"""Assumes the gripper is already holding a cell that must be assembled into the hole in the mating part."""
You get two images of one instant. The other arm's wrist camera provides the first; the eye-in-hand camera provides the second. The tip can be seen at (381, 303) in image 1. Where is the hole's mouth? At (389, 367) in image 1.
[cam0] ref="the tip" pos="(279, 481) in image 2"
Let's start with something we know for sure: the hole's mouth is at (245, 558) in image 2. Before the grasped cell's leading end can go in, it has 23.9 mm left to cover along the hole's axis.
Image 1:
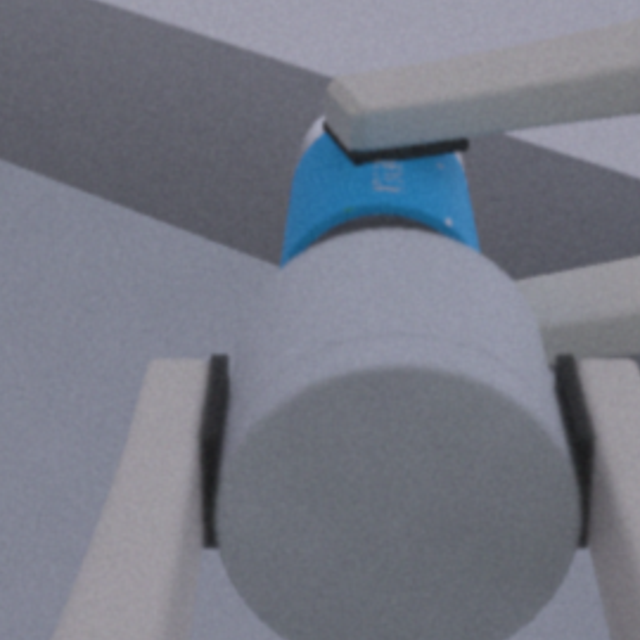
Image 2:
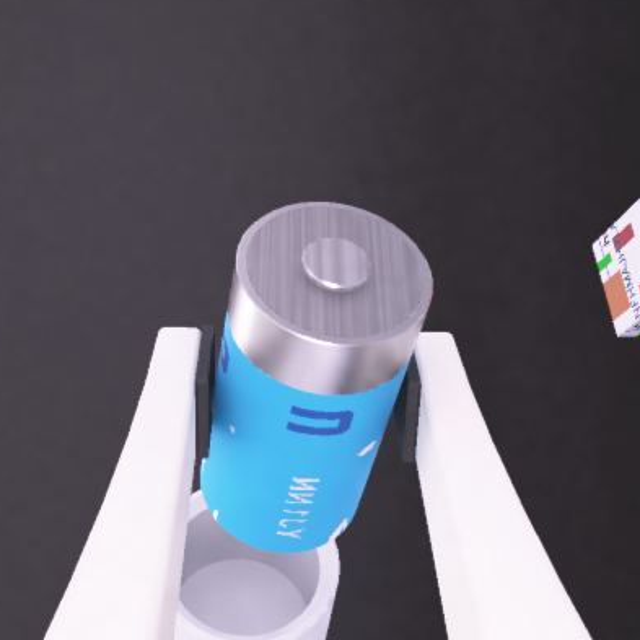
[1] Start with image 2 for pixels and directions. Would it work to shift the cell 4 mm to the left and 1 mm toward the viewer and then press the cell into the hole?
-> Not yet. Tilt the cell's rear end 4° to the left, pivoting on its tip. Then make that move, and push it straight in.
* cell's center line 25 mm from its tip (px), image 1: (380, 234)
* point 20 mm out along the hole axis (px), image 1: (384, 287)
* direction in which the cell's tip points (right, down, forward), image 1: [-0.01, 0.35, -0.94]
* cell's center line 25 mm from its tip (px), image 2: (304, 386)
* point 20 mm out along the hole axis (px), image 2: (252, 494)
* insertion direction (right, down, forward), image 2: [-0.08, 0.72, 0.69]
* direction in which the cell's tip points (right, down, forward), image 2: [-0.14, 0.70, 0.70]
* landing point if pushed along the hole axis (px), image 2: (269, 559)
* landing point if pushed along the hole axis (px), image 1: (387, 401)

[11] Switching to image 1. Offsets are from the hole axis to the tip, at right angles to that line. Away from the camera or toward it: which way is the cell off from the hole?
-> away
